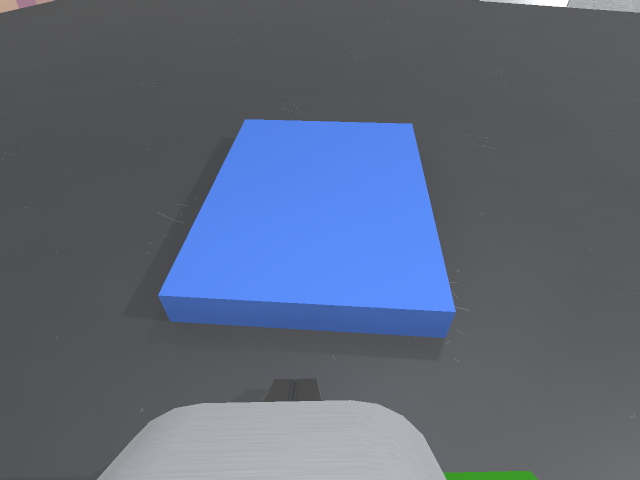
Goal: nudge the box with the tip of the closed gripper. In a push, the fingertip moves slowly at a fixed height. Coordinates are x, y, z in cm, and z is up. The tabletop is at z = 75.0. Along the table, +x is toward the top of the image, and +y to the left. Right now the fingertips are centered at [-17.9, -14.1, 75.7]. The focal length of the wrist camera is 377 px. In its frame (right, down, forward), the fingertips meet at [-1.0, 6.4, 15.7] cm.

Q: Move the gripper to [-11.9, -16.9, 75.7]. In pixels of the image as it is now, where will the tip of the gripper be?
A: [354, 282]

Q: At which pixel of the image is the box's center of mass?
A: [319, 199]

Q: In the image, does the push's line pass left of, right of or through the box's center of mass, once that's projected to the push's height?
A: Right of it

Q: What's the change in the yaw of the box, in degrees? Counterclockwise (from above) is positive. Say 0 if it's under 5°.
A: 8
